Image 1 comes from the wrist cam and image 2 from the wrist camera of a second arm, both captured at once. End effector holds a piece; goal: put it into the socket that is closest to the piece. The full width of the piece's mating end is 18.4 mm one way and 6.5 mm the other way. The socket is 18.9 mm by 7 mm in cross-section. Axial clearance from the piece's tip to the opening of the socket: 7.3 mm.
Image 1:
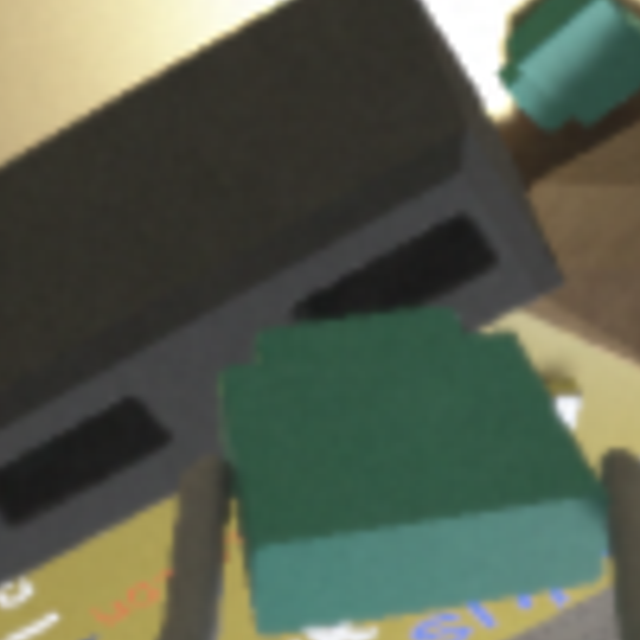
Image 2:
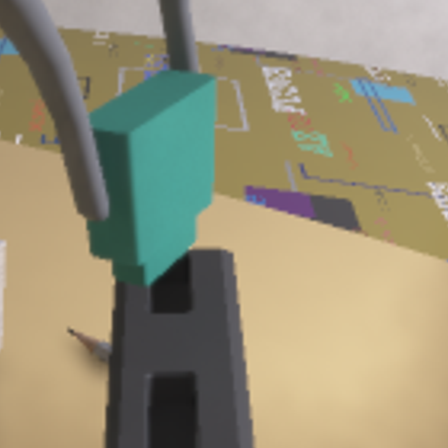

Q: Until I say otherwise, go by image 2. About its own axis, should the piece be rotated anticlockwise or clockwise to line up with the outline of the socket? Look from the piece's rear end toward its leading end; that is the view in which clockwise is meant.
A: Anticlockwise
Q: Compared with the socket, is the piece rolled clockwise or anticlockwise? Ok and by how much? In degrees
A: 29.1 degrees clockwise
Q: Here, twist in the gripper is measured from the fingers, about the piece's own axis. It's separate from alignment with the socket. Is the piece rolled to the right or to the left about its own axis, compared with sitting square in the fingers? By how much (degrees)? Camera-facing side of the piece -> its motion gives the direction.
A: 2.4 degrees left
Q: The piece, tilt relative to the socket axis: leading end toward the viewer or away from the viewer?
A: Toward
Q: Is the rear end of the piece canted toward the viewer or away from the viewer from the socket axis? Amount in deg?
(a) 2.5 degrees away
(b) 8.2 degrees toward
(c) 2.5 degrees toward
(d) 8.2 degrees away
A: a
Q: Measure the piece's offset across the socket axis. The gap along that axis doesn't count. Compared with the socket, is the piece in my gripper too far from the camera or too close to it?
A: It's too close to the camera.
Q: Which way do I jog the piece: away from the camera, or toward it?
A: away
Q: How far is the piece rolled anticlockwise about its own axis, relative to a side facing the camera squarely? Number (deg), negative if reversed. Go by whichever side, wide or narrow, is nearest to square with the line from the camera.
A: -30.8
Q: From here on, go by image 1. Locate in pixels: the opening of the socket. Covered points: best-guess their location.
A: (392, 286)
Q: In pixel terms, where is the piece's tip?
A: (353, 344)
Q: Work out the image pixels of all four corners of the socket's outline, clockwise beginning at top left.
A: (286, 310), (465, 211), (498, 261), (322, 357)
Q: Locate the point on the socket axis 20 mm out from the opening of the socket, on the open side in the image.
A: (438, 428)
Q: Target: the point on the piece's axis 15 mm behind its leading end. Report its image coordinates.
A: (393, 453)
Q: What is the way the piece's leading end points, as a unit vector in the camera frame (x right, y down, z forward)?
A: [-0.23, -0.59, 0.77]
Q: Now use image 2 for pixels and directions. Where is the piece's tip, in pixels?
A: (156, 260)
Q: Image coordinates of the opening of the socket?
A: (169, 281)
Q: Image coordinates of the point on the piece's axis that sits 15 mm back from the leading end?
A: (152, 178)
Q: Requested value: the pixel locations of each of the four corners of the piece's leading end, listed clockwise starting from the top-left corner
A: (113, 279), (165, 234), (196, 241), (146, 287)
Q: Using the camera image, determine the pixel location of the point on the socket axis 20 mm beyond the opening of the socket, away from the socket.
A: (165, 180)
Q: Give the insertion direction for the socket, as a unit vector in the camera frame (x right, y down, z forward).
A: [0.04, 0.74, 0.67]
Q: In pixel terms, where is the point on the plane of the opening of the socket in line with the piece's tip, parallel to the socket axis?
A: (157, 296)
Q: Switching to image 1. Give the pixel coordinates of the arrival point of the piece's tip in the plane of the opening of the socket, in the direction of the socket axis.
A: (339, 295)
